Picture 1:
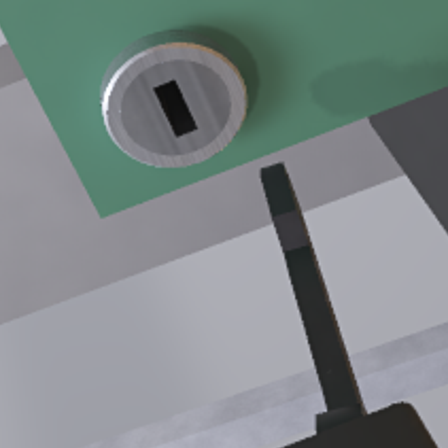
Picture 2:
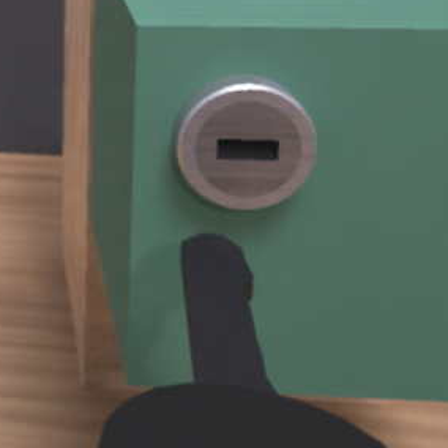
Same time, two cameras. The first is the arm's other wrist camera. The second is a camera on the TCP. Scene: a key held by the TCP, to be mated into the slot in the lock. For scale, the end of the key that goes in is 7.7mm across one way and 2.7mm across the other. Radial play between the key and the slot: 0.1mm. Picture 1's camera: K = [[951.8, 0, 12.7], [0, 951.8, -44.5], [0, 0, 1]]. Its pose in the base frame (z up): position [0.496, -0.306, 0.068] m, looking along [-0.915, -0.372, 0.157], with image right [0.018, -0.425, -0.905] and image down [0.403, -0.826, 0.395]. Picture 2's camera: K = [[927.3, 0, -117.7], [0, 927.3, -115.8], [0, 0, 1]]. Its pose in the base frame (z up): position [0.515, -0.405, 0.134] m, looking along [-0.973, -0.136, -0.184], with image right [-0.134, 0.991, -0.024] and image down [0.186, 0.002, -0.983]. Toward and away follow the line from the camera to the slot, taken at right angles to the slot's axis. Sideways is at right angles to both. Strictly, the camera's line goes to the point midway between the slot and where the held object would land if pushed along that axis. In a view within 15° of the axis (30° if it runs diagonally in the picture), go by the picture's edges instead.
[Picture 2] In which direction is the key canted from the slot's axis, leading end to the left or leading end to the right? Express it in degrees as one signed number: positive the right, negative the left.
6
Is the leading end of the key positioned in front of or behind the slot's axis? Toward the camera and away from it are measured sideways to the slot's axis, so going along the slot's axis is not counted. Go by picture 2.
Behind
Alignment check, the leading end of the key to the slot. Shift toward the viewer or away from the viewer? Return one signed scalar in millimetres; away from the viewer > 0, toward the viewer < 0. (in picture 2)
-4.1
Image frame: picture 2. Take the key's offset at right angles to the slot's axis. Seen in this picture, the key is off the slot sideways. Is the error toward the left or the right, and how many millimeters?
Toward the left, 9.4 mm
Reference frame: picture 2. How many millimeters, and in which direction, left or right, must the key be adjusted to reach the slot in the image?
9.4 mm, right
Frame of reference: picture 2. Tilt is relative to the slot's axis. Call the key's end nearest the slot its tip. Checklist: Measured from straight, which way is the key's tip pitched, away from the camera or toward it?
The tip is pitched 9° away from the camera.
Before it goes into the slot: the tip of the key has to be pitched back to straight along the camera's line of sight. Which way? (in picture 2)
Toward the lens
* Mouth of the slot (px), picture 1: (175, 108)
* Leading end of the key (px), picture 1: (274, 171)
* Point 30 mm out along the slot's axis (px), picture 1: (227, 275)
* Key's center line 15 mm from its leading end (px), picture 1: (306, 278)
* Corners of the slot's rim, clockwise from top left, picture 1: (152, 87), (175, 78), (198, 129), (176, 137)
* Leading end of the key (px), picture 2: (212, 244)
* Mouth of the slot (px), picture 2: (247, 149)
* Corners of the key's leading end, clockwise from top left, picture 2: (202, 232), (222, 234), (221, 256), (201, 253)
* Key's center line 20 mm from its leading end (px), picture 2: (228, 335)
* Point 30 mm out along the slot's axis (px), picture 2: (332, 288)
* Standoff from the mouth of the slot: 9.7 mm
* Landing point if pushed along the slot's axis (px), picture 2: (194, 203)
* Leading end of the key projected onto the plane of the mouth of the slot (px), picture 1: (254, 126)
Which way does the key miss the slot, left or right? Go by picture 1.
right
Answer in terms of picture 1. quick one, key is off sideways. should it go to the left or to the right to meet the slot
to the left
